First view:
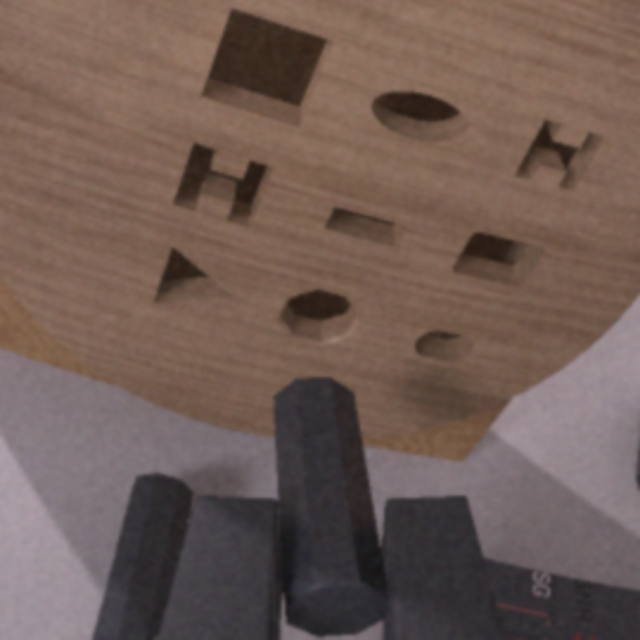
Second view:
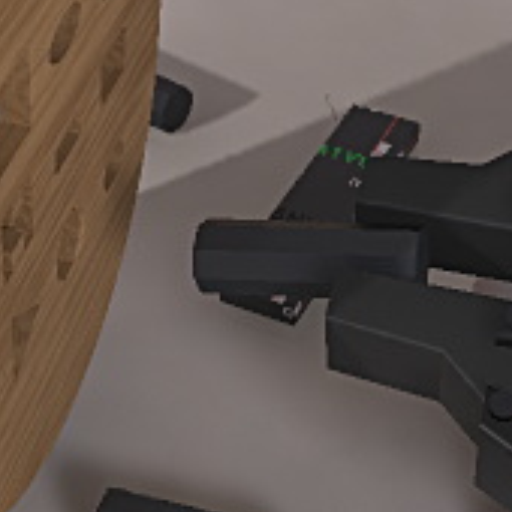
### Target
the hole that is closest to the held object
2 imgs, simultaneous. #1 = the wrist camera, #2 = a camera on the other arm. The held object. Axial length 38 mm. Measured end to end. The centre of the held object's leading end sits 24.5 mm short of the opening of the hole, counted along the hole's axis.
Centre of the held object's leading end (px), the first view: (313,404)
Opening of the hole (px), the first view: (319,318)
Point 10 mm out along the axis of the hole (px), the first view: (318,360)
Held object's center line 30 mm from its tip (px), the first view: (331,561)
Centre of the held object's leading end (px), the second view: (202,255)
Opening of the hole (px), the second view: (70,245)
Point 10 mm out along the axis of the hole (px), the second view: (125,255)
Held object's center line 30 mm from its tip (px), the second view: (375,261)
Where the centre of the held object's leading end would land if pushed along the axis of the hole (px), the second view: (65,230)
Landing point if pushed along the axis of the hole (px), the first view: (315,294)
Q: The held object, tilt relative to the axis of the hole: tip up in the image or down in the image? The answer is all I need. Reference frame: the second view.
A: Down
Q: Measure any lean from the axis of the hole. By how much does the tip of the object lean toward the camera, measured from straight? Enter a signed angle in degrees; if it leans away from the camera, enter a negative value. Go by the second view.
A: -5°
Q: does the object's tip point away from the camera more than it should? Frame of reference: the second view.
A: yes
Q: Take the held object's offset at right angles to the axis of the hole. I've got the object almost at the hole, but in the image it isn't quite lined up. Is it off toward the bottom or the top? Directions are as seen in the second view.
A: top
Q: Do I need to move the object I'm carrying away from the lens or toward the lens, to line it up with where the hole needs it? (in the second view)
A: I need to move it away from the lens.
